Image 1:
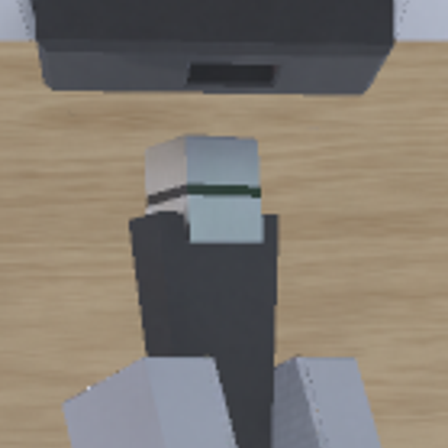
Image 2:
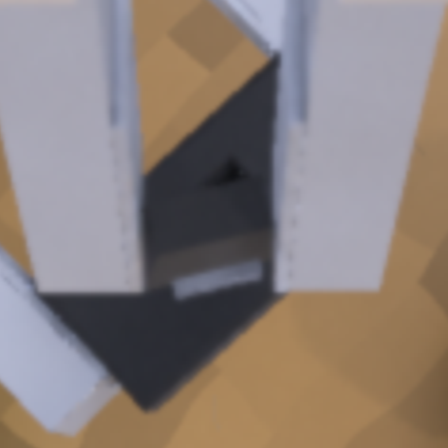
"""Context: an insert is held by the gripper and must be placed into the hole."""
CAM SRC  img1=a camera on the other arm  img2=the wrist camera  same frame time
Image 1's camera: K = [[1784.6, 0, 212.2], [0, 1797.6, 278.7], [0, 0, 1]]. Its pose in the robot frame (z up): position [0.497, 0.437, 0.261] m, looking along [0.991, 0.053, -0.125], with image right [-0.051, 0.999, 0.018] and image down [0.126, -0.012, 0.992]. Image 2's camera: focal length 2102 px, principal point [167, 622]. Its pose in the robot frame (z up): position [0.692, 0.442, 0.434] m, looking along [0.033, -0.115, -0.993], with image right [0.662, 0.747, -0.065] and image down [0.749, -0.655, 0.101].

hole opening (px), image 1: [232, 75]
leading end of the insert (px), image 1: [200, 143]
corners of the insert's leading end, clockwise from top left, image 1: [146, 148], [185, 134], [254, 138], [214, 151]
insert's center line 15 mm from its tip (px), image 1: [207, 292]
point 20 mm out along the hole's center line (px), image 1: [231, 273]
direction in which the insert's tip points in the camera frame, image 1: [-0.05, -0.99, 0.09]
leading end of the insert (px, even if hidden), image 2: [208, 246]
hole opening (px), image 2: [227, 221]
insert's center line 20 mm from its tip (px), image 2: [208, 229]
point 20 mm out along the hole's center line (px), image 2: [216, 204]
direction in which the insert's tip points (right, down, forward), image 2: [0.02, -0.10, 0.99]
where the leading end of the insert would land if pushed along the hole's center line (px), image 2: [212, 251]
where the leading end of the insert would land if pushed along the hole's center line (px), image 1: [200, 78]
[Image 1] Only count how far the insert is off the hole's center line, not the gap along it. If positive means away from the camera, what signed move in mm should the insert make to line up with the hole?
-1.1 mm
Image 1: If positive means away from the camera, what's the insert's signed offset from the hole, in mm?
+1.1 mm
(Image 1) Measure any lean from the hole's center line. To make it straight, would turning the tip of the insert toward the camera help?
No
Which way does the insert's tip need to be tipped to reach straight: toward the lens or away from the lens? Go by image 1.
Away from the lens, by 2°.
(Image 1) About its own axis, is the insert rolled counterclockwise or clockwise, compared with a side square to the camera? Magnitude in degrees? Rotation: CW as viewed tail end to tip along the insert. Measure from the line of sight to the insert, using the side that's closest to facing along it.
clockwise, 31 deg
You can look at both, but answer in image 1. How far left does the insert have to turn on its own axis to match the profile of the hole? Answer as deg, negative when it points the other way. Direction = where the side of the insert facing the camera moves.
28
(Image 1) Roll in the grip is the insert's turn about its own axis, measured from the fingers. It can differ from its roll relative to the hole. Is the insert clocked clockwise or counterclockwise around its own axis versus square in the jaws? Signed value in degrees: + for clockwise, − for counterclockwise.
-14
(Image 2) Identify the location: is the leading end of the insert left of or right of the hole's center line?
left
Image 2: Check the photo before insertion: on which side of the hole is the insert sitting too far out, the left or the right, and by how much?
The left, 1.5 mm
